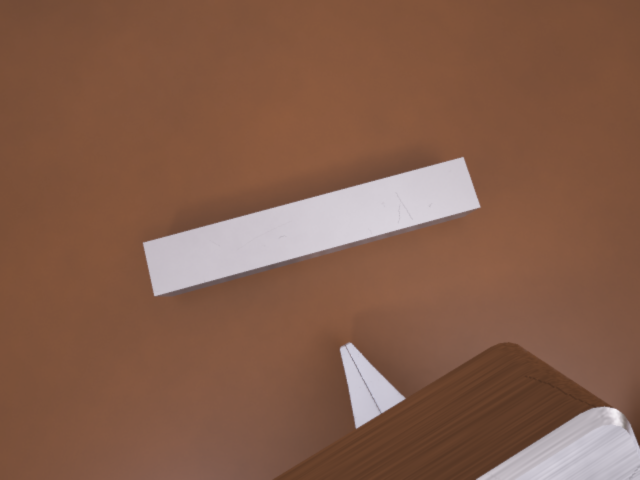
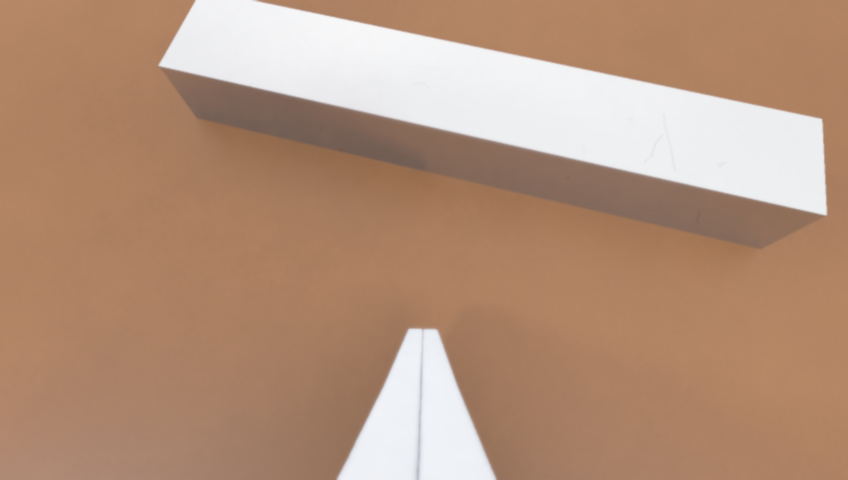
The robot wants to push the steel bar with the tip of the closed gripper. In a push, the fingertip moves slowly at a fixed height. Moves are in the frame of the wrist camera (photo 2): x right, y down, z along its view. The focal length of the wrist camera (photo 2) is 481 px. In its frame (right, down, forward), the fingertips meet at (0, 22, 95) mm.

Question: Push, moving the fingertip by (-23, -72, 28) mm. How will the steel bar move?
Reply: It slides, and turns clockwise by about 20° (seen from above).
